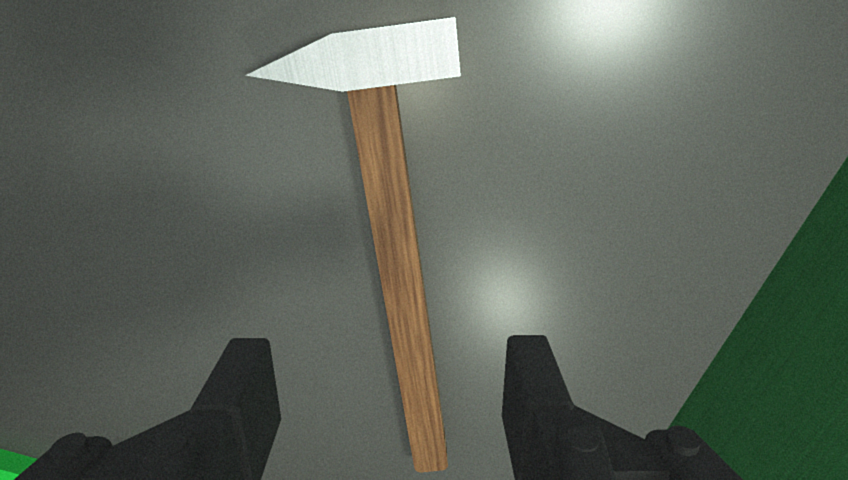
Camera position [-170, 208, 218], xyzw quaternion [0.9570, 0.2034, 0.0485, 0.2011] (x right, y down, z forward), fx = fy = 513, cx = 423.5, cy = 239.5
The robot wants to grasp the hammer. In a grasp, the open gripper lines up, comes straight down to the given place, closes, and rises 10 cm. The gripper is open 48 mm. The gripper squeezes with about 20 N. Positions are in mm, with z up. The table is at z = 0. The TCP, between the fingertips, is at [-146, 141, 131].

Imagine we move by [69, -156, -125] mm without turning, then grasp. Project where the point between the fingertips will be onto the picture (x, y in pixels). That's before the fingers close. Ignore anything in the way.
[407, 476]

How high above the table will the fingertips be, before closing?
5 mm

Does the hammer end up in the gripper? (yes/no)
no

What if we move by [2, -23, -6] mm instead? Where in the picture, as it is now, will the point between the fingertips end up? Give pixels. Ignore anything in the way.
[363, 438]
